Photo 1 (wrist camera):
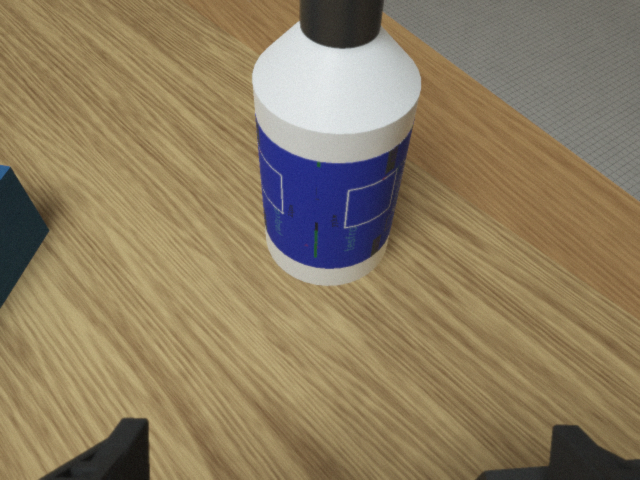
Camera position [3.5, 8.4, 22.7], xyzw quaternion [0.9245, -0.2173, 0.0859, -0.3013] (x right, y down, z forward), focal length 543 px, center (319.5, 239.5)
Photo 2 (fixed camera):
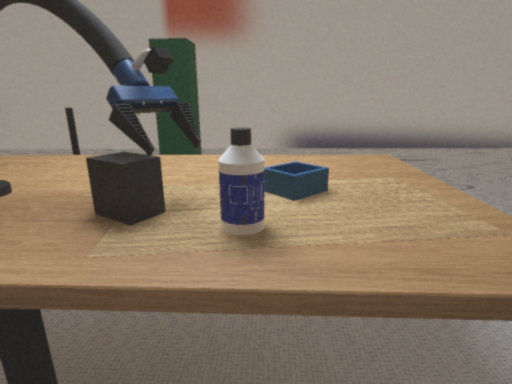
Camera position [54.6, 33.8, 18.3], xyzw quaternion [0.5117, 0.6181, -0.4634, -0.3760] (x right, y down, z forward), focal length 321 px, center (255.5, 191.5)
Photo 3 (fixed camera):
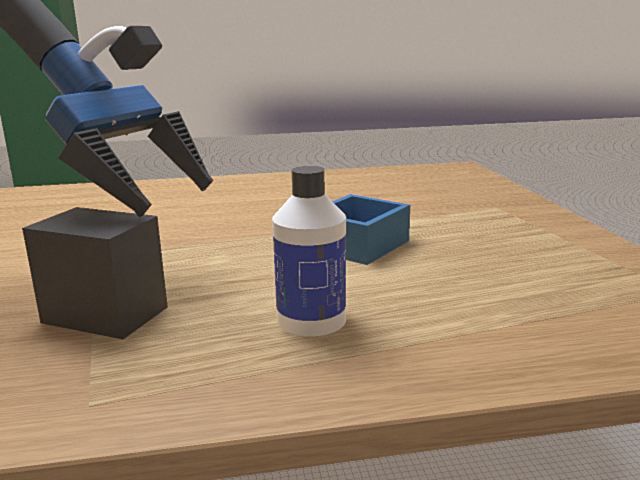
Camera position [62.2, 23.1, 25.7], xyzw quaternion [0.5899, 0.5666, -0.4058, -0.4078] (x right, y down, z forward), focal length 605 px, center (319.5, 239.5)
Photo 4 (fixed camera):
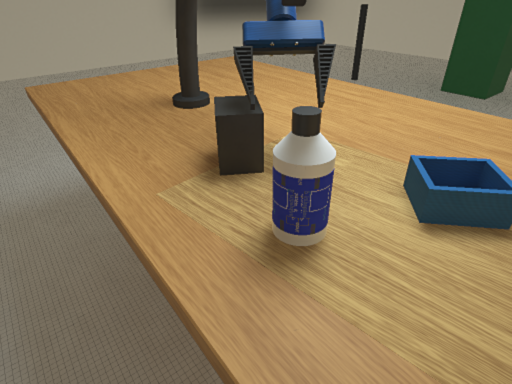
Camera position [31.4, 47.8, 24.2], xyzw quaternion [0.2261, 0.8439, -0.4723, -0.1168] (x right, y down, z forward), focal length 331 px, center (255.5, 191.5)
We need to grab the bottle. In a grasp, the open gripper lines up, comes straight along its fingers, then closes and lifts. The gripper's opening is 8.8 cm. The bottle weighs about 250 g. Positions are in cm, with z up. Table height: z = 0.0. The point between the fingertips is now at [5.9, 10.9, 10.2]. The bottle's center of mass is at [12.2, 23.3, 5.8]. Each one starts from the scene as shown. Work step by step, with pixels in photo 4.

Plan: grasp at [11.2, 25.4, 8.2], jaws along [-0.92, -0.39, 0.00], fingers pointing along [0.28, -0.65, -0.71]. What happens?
Open fingertips: [301, 189] and [342, 155]
Their height above the table: 8.2 cm
Way in: clear.
The fingers overlap it by 1.8 cm from their tips.
They meet a corner or a slope.
That's too steep for friction to hold.
Answer: It slips out as the fingers close.

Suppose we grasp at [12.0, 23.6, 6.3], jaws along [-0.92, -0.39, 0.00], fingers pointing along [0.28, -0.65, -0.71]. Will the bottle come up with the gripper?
Open fingertips: [283, 200] and [325, 166]
Their height above the table: 6.3 cm
Way in: clear.
The fingers overlap it by 4.5 cm from their tips.
Width at the pads: 6.2 cm
Once gripped, the pads press on it head-on.
Weight: about 250 g
Center of mass: [301, 185]
The pads can hold that.
Answer: Yes

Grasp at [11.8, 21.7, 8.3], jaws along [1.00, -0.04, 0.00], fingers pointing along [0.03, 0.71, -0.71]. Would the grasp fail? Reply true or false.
Open fingertips: [261, 167] and [330, 150]
Their height above the table: 8.3 cm
Way in: clear.
The fingers overlap it by 2.3 cm from their tips.
Width at the pads: 5.8 cm
Once gripped, the pads press on it about 20° from head-on.
Weight: about 250 g
Center of mass: [301, 185]
The pads can hold that.
Answer: false

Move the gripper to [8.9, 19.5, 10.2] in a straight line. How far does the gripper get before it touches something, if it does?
Path of the gripper's tip: [287, 106] to [307, 130]
Height above the table: 10.2 cm to 10.2 cm
Nothing is in the way.
Answer: All the way
